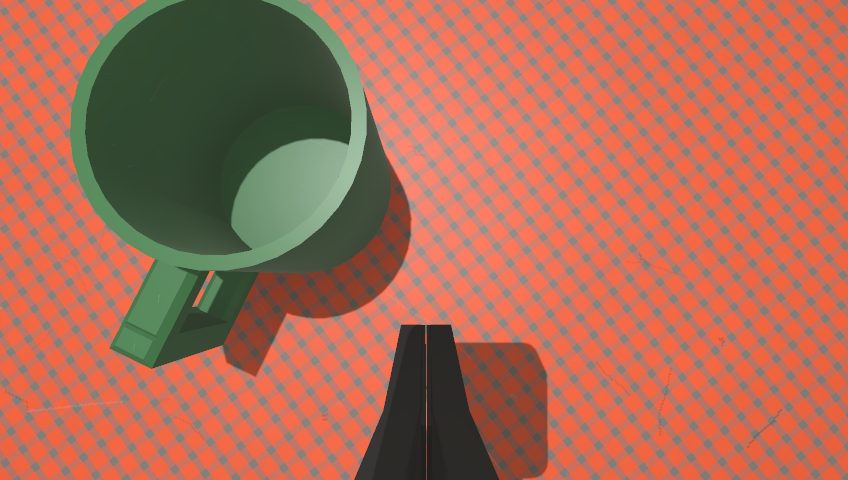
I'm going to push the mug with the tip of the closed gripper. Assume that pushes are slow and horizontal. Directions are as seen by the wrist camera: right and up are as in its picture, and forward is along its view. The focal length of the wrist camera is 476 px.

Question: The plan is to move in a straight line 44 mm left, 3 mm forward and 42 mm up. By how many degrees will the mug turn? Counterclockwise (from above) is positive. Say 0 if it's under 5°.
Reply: 0
